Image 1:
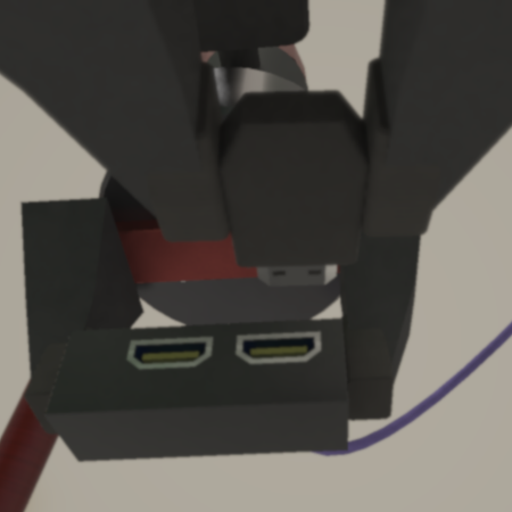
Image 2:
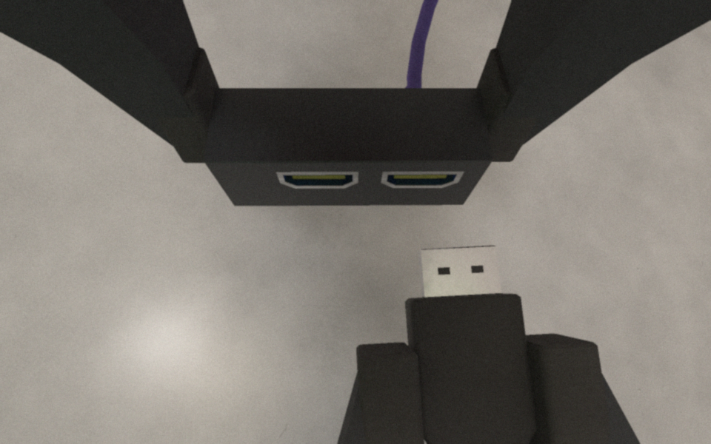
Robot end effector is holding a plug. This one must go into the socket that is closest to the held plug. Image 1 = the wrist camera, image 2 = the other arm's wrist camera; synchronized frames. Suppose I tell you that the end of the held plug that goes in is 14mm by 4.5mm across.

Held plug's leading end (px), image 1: (297, 275)
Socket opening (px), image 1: (278, 348)
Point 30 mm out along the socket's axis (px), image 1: (261, 229)
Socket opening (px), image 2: (420, 179)
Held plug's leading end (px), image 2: (455, 248)
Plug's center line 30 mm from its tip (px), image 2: (471, 416)
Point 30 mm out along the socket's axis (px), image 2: (432, 323)
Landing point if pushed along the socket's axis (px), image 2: (446, 172)
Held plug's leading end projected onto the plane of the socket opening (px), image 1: (302, 334)
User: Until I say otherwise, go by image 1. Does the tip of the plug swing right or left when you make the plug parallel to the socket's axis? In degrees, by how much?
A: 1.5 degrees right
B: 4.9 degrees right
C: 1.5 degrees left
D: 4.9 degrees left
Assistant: A
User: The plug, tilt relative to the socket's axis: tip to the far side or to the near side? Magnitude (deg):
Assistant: Far side, 12.3 degrees
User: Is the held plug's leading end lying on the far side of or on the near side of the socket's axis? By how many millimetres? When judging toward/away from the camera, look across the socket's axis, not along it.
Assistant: Far side, 3 mm
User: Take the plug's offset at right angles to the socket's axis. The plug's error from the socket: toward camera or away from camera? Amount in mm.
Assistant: Away from camera, 3 mm.
